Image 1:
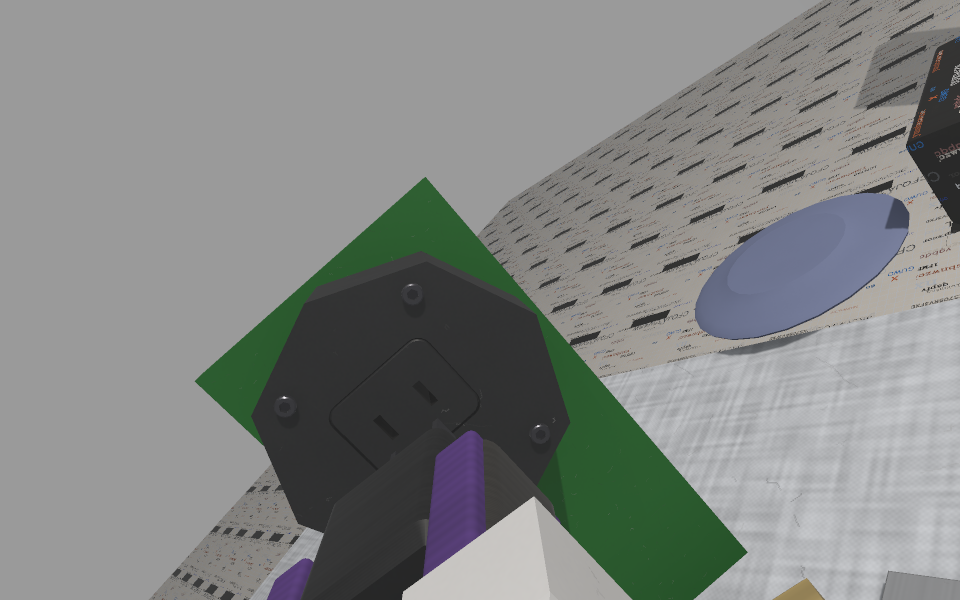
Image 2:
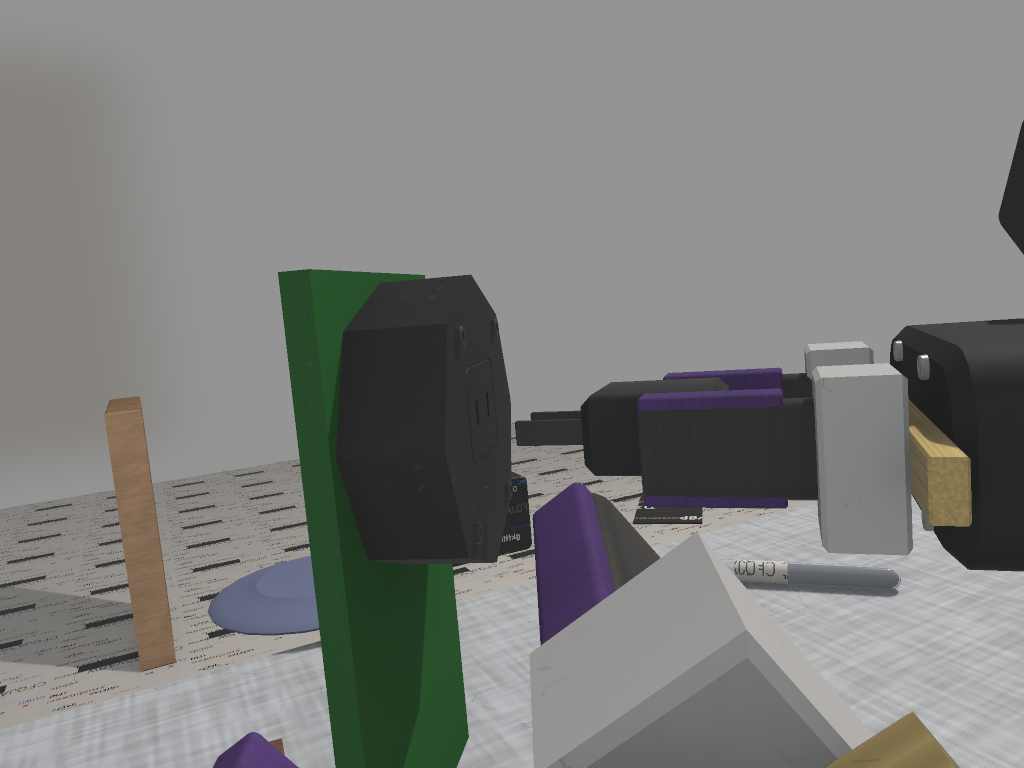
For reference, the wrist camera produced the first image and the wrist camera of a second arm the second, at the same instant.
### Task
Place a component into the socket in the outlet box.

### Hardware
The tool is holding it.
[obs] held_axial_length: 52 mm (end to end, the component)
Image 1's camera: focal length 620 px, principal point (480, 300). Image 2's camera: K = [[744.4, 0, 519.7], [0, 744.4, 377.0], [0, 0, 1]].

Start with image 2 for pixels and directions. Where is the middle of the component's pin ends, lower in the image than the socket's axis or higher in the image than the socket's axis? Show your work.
Tip at (524, 428), socket at (482, 408)
Gap along the axis ≈ 10.7 mm
Pushed straight in, it lands at (484, 430)
Its miss has a component of 22.0 px down in the image
Scale that way ≈ 3.77 px/mm
Offset = 22.0 / 3.77 = 5.8 mm
Final answer: lower

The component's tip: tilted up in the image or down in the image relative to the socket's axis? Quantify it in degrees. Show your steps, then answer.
Tip at (524, 428)
20 mm back along its center line: (598, 426)
If it were straight, that would be at (600, 424)
The difference has a component of 1.8 px down in the image
At about 3.91 px/mm, that's 1.8 / 3.91 = 0.5 mm
Its rear end leans asin(0.5 / 20) = 1° that way, so its tip points up in the image
Final answer: 1 degree up

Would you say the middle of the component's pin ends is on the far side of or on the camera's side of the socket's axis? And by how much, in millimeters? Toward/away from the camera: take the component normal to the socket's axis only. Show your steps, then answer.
Image 2: tip at (524, 428), socket at (482, 408)
Image 1: tip at (423, 445), socket at (405, 410)
Let g be the gap along the axis, d the offset away from image 2's camera, and s the offset downward in image 2
s ≈ 5.8 mm
In image 2 it looks 10.6 mm out along the axis: 0.97 g + 0.23 d = 10.6
In image 1 it looks 3.5 mm across the axis (right is positive): 0.88 d + 0.48 s = 3.5
Solving: g = 10.7 mm, d = 0.8 mm
Final answer: 0.8 mm to the far side

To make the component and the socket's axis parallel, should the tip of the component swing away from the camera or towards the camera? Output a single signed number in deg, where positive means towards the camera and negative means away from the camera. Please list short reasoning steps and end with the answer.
If it were straight, the component would be seen about 80° from end-on
It's seen about 71° from end-on
Its rear end leans 80 - 71 = 9° towards the camera, so its tip points away from the camera
Final answer: 9
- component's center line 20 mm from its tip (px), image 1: (416, 496)
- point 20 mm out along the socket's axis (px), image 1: (407, 443)
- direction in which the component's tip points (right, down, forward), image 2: [-0.94, 0.05, 0.34]
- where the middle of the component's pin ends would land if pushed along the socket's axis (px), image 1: (421, 427)

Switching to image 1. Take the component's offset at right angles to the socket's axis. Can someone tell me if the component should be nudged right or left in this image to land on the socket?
It should be nudged left.

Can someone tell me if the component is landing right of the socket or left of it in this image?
It's landing right of it.
